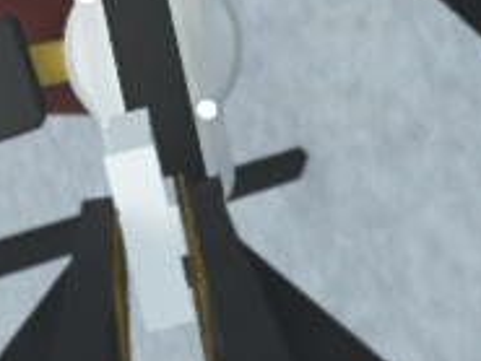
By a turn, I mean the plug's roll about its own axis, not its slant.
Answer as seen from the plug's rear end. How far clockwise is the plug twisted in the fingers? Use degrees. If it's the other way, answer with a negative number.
-7

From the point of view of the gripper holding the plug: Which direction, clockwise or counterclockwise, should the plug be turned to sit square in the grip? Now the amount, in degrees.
Clockwise, 7°

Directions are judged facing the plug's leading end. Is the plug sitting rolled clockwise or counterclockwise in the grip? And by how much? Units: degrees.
Clockwise, 7°

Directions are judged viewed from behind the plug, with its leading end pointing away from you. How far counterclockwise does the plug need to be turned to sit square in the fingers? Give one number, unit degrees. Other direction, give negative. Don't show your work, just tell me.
-7
